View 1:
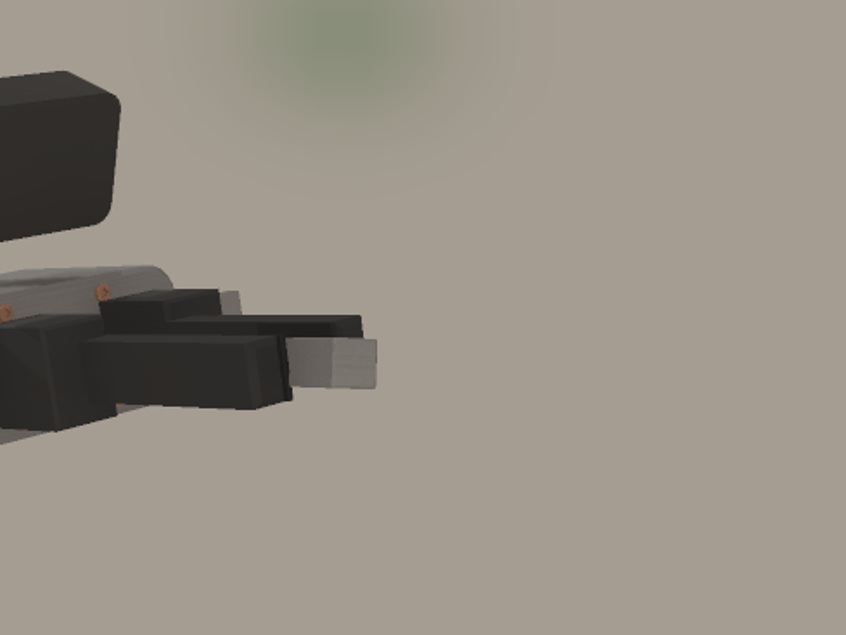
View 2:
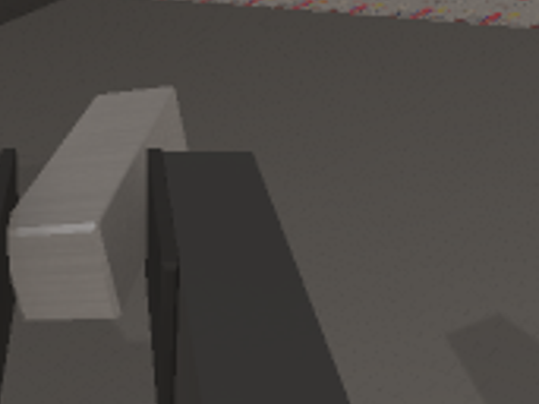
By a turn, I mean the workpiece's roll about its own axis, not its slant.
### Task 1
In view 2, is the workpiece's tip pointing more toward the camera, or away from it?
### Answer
Away
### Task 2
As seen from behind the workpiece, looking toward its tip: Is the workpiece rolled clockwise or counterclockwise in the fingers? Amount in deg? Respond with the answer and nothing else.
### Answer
13 deg counterclockwise
